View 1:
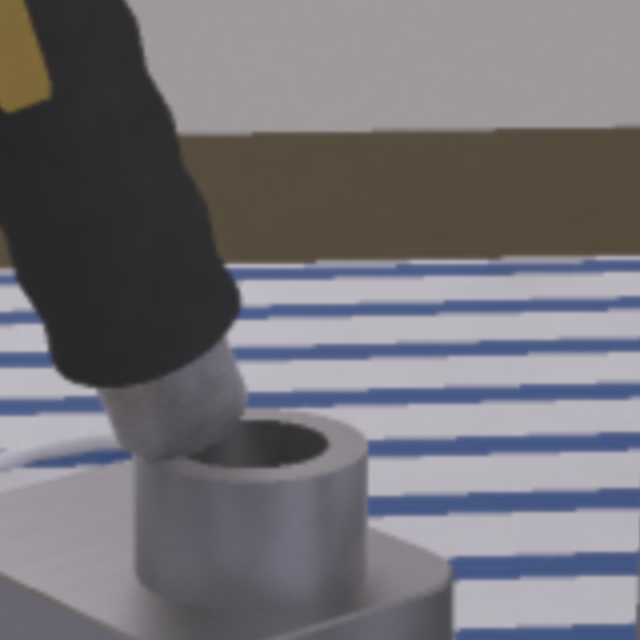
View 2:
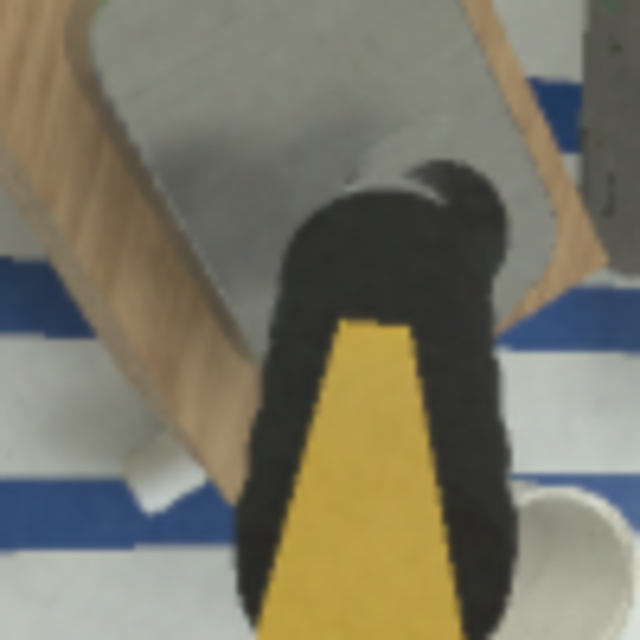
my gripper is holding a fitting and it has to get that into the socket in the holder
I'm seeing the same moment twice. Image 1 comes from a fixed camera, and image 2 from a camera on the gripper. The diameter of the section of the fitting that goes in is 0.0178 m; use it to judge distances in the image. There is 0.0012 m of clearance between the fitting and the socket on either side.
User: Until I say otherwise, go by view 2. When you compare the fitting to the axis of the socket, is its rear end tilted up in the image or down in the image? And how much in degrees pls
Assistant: down, 21°
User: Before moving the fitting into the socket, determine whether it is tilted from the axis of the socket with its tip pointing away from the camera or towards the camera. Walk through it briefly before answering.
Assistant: Tip at (387, 239)
20 mm back along its center line: (385, 306)
If it were straight, that would be at (448, 266)
The difference has a component of 36.4 px towards the camera
At about 7.93 px/mm, that's 36.4 / 7.93 = 4.6 mm
Its rear end leans asin(4.6 / 20) = 13° that way, so its tip points away from the camera
=> away
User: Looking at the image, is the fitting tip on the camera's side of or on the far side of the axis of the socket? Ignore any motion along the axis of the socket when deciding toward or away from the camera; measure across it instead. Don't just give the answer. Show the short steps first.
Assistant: View 2: tip at (387, 239), socket at (439, 238)
View 1: tip at (183, 417), socket at (250, 443)
Let g be the gap along the axis, d the offset away from view 2's camera, and s the offset downward in view 2
s ≈ 2.7 mm
In view 2 it looks -6.0 mm out along the axis: 0.41 g + 0.91 d - 0.02 s = -6.0
In view 1 it looks 3.3 mm out along the axis: 0.95 g - 0.07 d - 0.31 s = 3.3
Solving: g = 3.7 mm, d = -8.2 mm
=> camera's side
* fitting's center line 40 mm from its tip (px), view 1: (78, 159)
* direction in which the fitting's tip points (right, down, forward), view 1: [0.29, 0.77, 0.57]
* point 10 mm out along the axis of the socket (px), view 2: (469, 250)
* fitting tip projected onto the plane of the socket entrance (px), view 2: (377, 235)
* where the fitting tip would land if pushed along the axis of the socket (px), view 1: (183, 445)
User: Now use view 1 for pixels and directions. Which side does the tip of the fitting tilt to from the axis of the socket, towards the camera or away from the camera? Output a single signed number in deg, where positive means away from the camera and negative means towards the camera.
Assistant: 18
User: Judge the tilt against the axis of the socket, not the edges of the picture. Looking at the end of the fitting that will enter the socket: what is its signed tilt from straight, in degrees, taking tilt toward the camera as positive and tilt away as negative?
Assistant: -18°
